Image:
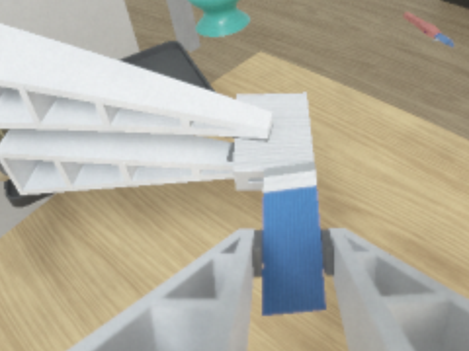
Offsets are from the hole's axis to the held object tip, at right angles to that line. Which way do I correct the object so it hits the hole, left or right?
left
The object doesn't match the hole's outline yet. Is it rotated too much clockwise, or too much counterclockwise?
It's rotated too much counterclockwise.
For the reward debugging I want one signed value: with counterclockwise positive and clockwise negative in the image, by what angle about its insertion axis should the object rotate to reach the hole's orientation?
-10.6°
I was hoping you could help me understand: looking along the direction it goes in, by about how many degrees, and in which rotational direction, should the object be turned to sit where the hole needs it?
10.6° clockwise
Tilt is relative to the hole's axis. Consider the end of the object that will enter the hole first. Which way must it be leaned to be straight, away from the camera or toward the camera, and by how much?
Toward the camera, 3.2°
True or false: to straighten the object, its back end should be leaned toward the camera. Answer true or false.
false
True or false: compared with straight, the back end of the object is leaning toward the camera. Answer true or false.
true
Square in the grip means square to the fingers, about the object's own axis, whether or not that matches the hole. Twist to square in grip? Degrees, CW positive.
+10.6°
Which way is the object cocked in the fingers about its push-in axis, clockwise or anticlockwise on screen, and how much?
anticlockwise, 10.6°
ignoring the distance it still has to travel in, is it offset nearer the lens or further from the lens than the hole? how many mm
nearer the lens, 7.9 mm
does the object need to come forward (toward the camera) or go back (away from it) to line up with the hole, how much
back, 7.9 mm
